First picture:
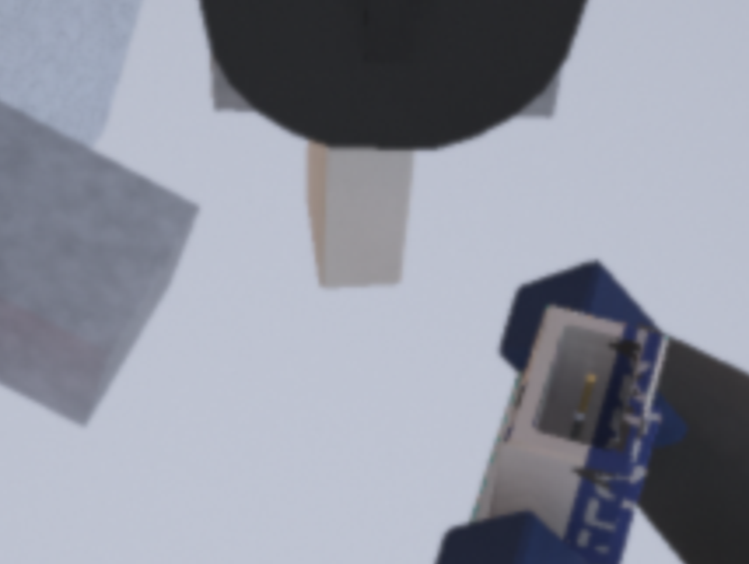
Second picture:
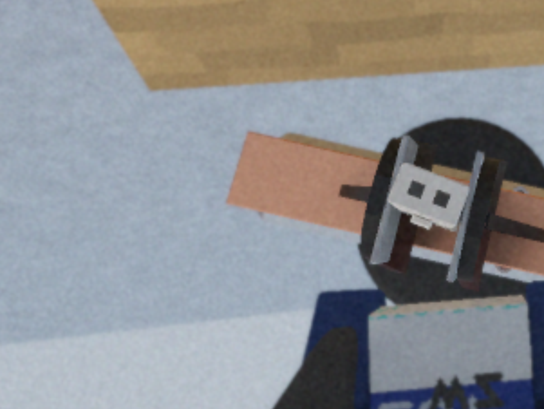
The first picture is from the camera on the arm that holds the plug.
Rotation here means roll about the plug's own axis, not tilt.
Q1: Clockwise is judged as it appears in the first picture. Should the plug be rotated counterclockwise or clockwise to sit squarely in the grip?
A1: clockwise
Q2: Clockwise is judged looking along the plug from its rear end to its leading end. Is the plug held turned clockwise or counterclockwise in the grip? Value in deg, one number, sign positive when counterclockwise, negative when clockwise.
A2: 7
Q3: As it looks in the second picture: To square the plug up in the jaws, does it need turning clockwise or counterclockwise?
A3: counterclockwise
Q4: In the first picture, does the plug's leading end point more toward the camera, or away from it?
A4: away
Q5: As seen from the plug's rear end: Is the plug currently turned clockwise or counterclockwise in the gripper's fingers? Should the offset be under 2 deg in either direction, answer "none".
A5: counterclockwise
